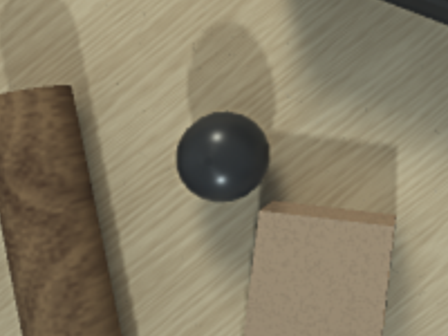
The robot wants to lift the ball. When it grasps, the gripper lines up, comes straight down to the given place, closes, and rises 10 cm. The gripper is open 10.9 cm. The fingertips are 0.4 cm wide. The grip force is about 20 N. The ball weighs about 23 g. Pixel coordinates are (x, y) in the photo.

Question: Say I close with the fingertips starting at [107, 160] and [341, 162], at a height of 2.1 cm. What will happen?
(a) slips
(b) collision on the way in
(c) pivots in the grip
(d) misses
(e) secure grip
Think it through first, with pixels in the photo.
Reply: Way in: clear.
The fingers overlap it by 2.1 cm from their tips.
Width at the pads: 4.1 cm
Once gripped, the pads press on it head-on.
Weight: about 23 g
Center of mass: [223, 156], 0.2 cm horizontally from the middle of where it's gripped
The pads can hold that.
Answer: e
